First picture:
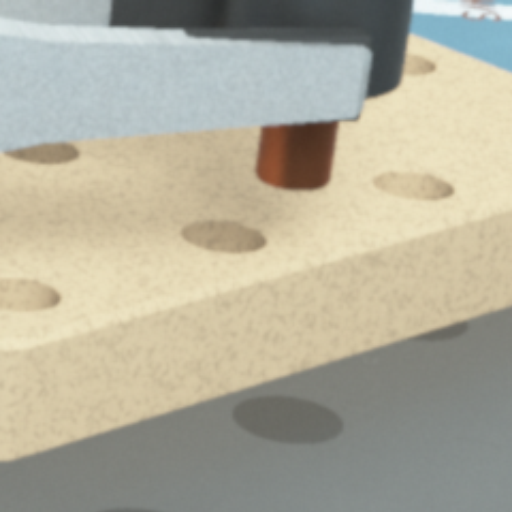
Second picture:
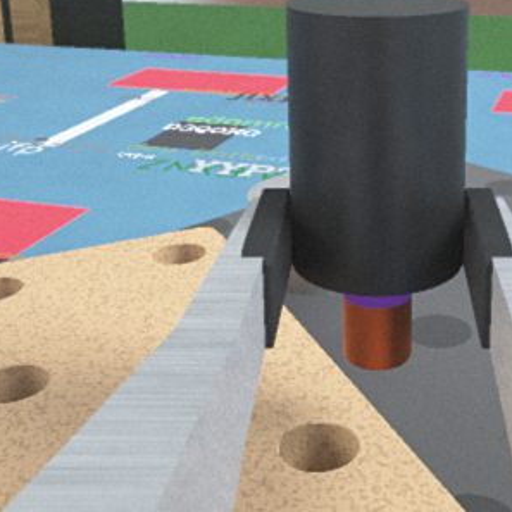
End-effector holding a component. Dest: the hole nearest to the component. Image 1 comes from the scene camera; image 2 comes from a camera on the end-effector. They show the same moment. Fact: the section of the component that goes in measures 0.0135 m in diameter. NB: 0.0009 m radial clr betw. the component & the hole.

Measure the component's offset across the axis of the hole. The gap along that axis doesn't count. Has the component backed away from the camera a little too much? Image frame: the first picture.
No
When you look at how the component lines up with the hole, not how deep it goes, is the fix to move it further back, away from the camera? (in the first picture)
Yes
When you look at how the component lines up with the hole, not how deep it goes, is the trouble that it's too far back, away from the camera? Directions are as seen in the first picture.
No
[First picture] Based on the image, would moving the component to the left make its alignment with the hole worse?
No
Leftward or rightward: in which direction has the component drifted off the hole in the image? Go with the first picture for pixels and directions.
Rightward
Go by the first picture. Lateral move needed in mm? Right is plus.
-11 mm
